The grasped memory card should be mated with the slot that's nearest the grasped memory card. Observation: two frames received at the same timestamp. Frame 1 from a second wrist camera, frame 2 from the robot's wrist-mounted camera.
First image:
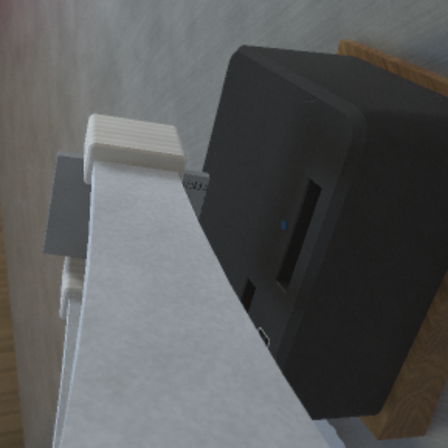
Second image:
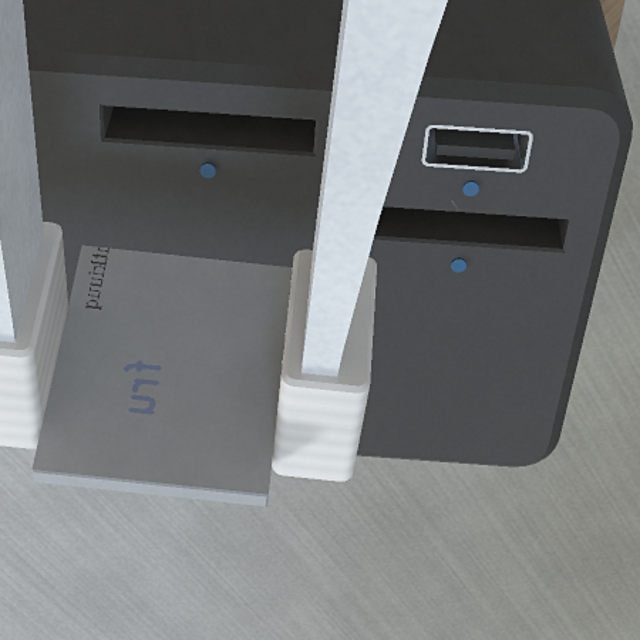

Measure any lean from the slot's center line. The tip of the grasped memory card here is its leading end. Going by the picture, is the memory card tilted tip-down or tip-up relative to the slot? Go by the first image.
tip-down
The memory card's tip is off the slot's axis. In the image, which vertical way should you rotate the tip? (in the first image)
Up
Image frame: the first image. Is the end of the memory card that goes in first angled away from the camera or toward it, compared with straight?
toward
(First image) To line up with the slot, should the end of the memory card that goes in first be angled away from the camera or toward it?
away
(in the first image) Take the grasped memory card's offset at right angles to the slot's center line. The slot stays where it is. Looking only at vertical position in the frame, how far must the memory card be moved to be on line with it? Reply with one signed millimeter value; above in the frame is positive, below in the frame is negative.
-2.6 mm
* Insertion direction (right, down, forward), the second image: [0.06, -0.68, 0.73]
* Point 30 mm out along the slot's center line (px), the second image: (182, 262)
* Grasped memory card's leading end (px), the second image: (187, 261)
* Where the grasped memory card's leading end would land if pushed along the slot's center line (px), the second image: (206, 164)
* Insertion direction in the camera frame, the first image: [0.96, 0.03, 0.27]
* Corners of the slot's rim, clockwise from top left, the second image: (102, 106), (315, 121), (313, 153), (103, 139)
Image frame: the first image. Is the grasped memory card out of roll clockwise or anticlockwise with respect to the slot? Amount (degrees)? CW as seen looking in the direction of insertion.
2° clockwise
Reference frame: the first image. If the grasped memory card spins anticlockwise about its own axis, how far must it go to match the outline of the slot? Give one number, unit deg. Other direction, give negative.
2
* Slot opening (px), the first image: (297, 237)
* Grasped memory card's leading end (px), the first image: (196, 224)
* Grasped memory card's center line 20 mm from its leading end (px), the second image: (165, 397)
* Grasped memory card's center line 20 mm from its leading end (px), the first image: (105, 211)
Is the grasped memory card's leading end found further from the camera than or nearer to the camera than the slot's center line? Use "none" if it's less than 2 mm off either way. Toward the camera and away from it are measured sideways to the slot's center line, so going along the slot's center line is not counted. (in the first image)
Further
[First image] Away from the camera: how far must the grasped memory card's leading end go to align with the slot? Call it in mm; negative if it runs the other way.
-3.9
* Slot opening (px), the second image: (208, 130)
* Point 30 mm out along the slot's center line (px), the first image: (170, 236)
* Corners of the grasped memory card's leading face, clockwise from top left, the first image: (208, 173), (210, 177), (184, 272), (182, 266)
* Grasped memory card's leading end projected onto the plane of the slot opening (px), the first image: (286, 225)
